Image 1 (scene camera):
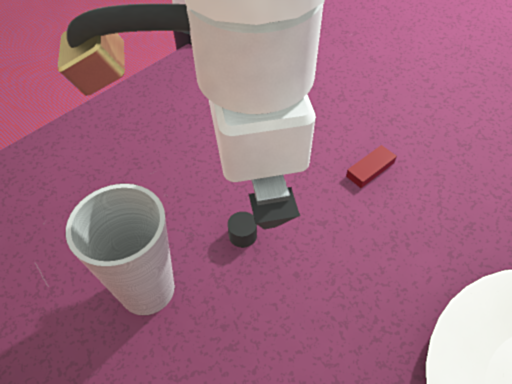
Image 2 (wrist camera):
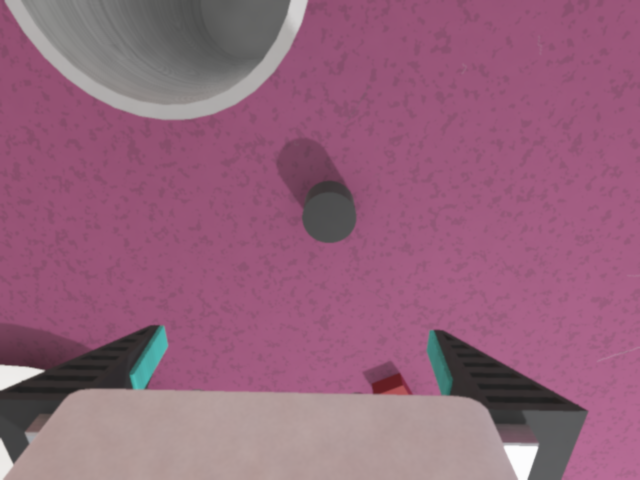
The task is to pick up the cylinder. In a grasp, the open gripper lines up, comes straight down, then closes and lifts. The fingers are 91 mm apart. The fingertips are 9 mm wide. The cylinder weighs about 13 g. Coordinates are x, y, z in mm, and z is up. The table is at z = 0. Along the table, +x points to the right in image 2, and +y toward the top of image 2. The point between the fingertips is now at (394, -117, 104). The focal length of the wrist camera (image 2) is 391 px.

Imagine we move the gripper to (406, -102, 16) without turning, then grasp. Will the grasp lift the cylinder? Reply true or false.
true

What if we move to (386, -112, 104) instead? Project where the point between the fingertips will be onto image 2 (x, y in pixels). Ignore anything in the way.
(271, 325)

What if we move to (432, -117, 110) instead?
(407, 351)
